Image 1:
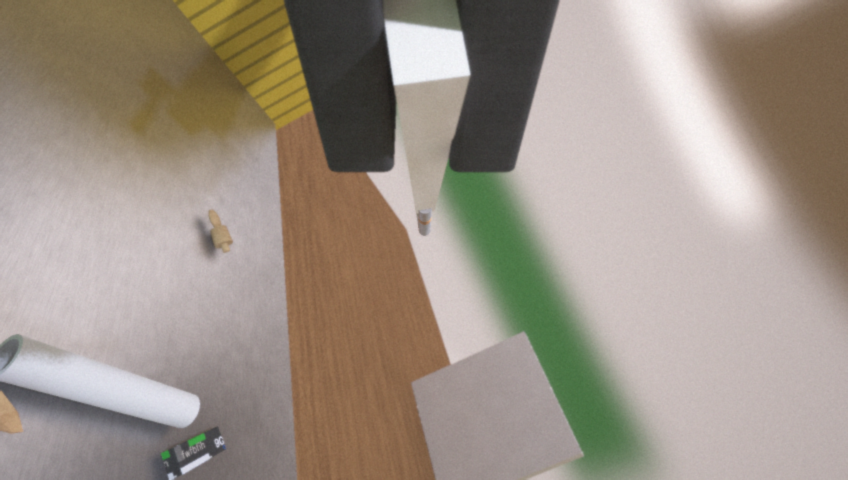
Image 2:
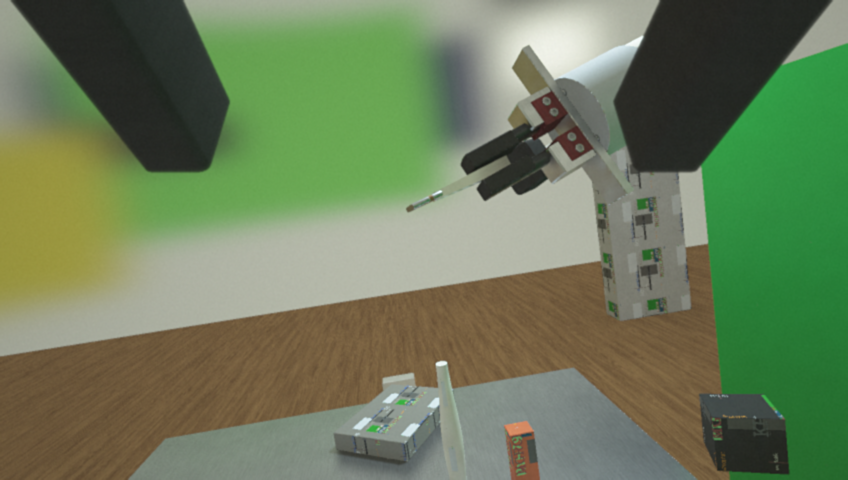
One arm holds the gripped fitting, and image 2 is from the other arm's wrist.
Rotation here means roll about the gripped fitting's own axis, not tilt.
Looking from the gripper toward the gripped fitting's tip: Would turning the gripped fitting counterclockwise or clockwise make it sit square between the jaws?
clockwise

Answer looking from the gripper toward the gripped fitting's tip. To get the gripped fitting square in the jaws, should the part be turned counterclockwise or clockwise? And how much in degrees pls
clockwise, 8°

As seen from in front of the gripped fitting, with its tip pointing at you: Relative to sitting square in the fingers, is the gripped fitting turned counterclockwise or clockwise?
clockwise
